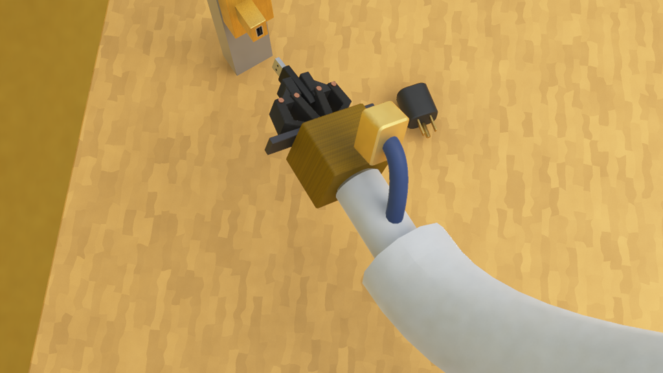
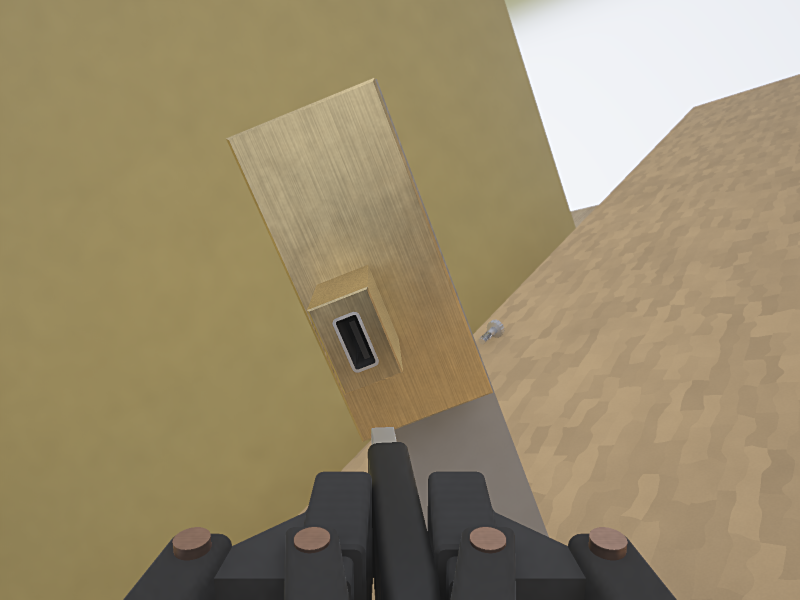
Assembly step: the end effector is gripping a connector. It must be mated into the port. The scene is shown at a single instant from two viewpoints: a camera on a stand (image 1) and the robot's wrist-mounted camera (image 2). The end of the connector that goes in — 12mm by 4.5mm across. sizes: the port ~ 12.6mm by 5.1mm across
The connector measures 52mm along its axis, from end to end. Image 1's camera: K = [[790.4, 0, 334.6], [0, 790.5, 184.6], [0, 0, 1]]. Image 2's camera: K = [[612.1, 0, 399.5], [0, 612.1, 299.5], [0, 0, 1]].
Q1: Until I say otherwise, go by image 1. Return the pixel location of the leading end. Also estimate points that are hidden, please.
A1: [275, 62]
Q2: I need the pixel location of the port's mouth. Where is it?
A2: [259, 31]
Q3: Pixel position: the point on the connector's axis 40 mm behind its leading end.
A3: [302, 96]
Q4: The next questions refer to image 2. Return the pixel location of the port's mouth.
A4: [355, 342]
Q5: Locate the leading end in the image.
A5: [382, 454]
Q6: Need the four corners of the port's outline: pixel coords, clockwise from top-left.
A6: [334, 322], [355, 313], [376, 362], [356, 370]
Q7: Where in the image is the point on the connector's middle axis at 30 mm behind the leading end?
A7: [397, 552]
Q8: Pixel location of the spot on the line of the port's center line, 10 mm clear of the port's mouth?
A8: [354, 357]
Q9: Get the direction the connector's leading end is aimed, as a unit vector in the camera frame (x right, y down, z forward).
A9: [-0.10, -0.25, 0.96]
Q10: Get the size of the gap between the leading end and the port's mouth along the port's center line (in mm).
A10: 23.3 mm
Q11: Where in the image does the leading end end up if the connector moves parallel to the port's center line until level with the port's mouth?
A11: [381, 405]
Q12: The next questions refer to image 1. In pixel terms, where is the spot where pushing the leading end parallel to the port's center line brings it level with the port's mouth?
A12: [261, 41]
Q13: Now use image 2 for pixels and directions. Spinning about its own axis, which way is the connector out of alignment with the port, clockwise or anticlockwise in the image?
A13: It's out clockwise.
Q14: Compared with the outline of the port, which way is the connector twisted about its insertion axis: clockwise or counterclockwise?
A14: It's twisted clockwise.
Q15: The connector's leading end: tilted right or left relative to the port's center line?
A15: left
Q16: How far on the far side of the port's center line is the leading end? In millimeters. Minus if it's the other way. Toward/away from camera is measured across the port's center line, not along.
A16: 15.5
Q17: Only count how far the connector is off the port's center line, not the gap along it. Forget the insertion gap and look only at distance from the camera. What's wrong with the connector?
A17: Too far from the camera.
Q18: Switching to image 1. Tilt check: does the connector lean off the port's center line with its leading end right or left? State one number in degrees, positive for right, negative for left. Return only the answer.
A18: -2.8
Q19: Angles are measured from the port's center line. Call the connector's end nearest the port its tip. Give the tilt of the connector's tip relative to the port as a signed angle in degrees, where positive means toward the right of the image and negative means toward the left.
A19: -2.8°
